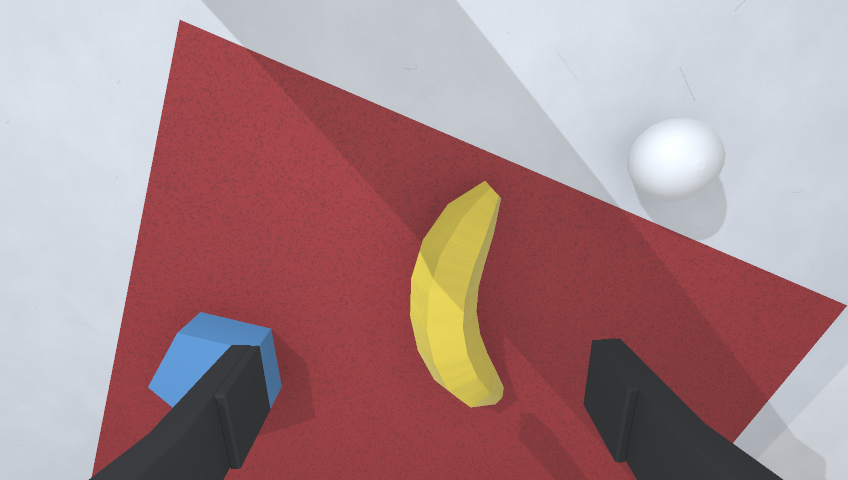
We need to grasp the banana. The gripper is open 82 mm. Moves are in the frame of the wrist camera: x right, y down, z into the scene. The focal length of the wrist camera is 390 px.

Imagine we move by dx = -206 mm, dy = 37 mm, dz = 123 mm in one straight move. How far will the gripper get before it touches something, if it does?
About 217 mm

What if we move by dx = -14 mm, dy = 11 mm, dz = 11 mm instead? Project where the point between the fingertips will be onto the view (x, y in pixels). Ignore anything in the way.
(375, 399)

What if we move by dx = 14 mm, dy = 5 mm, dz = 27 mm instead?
(467, 361)

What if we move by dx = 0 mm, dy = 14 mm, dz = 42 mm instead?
(425, 373)
